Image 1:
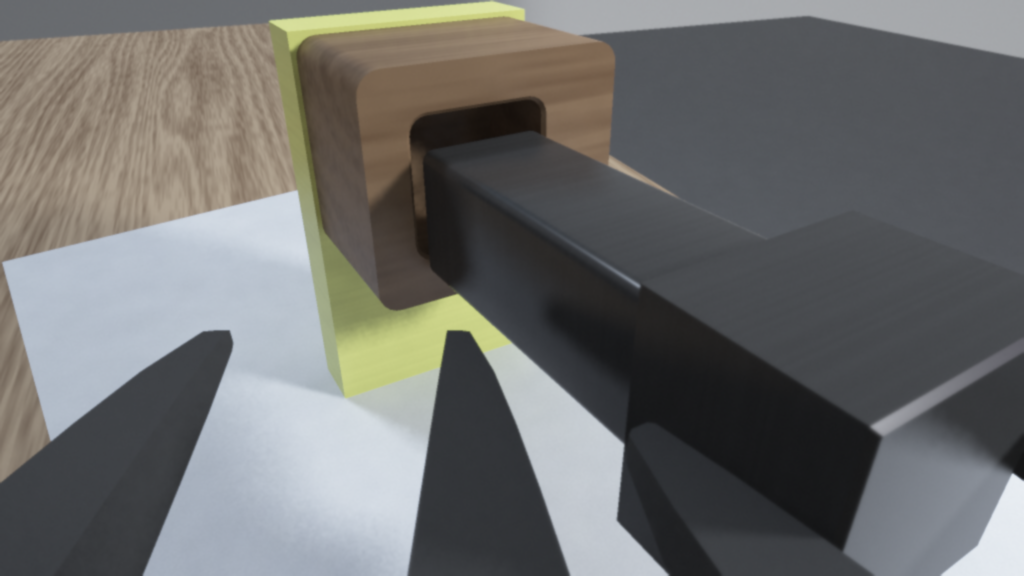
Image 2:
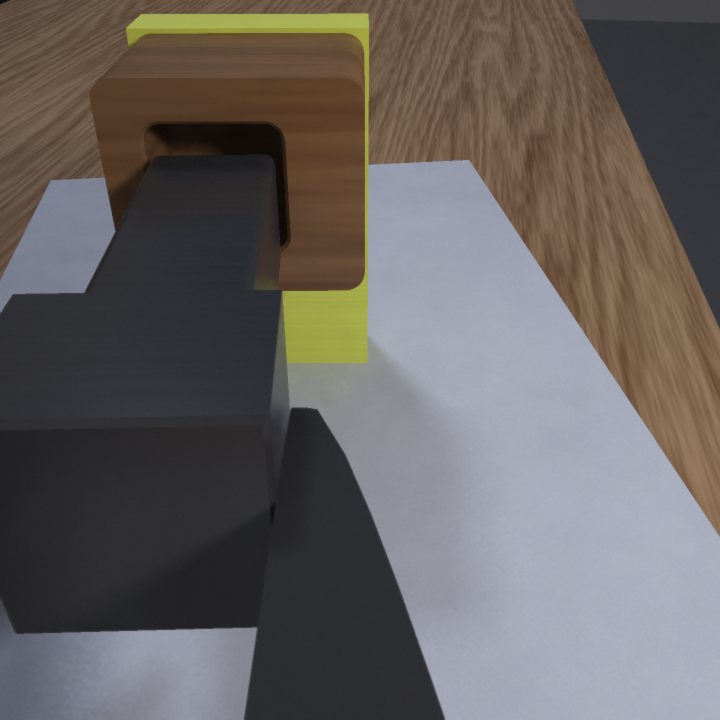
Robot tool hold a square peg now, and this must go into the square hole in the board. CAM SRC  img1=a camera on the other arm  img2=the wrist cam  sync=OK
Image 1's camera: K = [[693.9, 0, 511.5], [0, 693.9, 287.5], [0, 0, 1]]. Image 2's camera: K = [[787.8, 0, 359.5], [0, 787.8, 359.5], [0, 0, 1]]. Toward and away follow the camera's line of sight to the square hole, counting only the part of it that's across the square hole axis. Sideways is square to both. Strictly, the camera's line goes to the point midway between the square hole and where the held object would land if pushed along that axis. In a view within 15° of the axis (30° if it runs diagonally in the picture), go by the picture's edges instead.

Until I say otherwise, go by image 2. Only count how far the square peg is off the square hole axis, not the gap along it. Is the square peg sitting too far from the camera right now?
Yes
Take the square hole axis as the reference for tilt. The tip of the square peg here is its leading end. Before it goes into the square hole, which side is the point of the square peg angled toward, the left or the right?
It's angled toward the left.
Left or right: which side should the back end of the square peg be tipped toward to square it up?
Left
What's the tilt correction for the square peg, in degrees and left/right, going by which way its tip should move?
1.6° right
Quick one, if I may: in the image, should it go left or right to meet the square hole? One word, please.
left
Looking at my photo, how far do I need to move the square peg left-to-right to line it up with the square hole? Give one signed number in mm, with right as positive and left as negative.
-2 mm
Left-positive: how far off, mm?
-2 mm
